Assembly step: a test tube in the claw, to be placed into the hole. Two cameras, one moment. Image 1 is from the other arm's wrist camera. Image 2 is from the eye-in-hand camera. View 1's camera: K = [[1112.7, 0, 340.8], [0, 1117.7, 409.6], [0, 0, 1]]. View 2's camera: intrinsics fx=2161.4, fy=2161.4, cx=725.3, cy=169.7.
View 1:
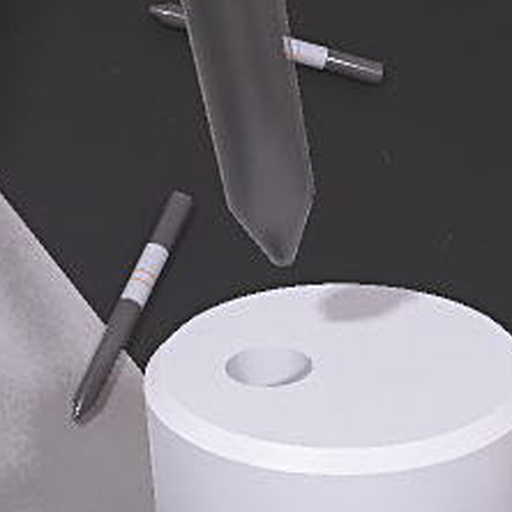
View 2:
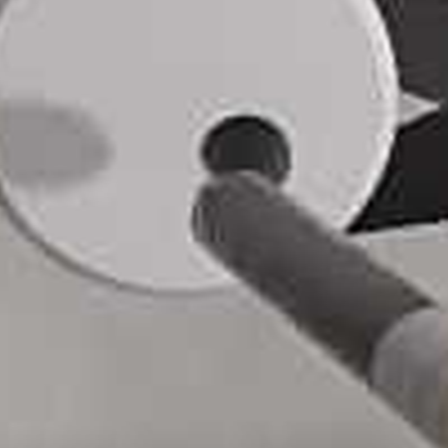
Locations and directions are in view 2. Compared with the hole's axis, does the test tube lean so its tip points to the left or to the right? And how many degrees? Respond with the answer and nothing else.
Left, 18°
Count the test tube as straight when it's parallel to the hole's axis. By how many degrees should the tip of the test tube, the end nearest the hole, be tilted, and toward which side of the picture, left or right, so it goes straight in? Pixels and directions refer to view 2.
18° to the right
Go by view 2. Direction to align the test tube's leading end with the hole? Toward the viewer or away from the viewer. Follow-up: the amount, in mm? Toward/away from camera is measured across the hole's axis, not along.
Away, 0.3 mm
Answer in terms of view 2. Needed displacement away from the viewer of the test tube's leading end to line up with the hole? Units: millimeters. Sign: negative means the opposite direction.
0.3
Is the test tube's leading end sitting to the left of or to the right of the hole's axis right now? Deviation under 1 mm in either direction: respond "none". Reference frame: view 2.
Left
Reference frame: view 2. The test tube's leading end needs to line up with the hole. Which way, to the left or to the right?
Right
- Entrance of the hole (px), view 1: (269, 366)
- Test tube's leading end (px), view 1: (283, 259)
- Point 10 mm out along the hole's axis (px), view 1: (266, 278)
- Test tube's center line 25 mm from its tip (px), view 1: (240, 37)
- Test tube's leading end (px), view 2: (207, 192)
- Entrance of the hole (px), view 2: (245, 158)
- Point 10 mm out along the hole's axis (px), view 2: (250, 188)
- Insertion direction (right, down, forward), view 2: [-0.25, -0.30, 0.92]
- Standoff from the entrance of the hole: 10.6 mm
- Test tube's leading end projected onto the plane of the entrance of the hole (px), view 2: (204, 161)
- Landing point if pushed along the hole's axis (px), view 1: (285, 350)
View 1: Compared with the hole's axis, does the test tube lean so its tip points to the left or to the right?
Right
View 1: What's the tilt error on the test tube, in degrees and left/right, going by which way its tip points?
8° right
